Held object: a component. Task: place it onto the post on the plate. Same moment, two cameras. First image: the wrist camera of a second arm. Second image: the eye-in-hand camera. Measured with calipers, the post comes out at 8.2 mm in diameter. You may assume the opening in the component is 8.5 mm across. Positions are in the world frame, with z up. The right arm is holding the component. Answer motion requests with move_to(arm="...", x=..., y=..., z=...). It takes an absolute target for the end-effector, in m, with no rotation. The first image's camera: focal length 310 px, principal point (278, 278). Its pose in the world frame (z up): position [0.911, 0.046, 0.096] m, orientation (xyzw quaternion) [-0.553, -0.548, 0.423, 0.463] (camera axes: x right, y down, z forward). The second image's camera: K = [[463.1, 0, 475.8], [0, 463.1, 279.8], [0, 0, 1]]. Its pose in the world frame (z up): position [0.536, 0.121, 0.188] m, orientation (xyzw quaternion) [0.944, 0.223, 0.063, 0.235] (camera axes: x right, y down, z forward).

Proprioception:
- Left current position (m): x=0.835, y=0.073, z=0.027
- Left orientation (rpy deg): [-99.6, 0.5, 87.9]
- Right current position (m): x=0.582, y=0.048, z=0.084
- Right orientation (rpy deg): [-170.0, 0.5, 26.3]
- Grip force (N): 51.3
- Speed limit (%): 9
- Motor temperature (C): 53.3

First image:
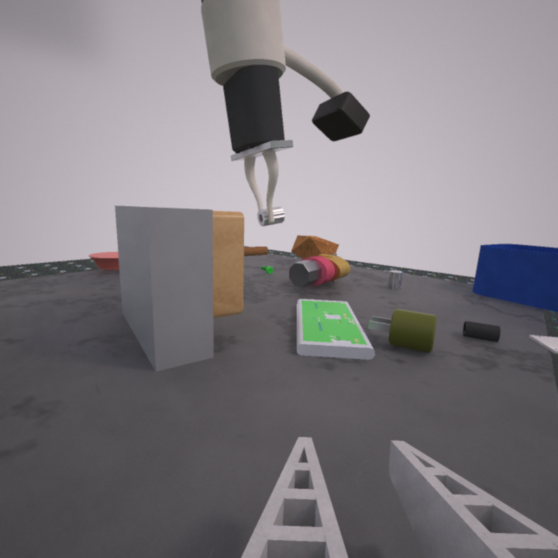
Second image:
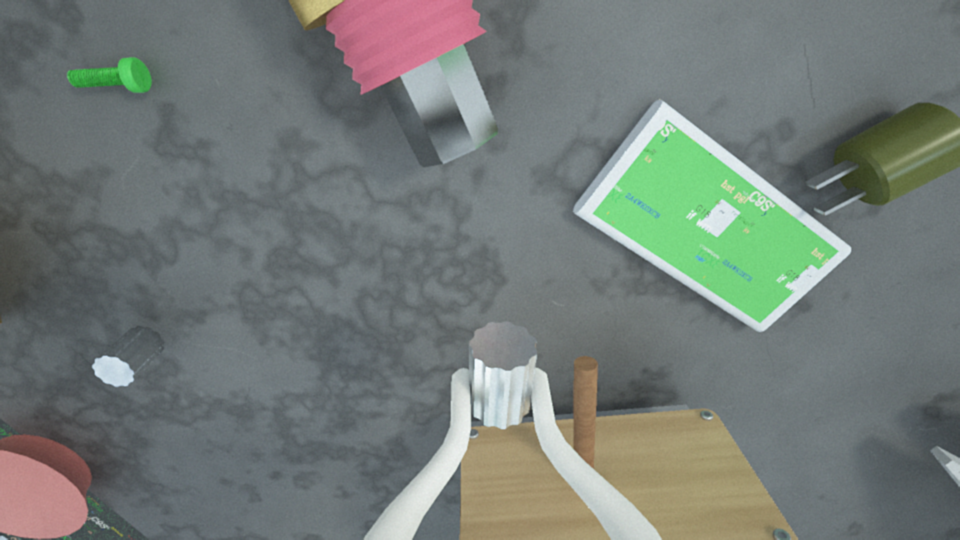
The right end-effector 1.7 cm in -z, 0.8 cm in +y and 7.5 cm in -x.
move_to(arm="right", x=0.507, y=0.056, z=0.067)
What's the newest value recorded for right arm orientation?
[-170.0, 0.5, 26.3]
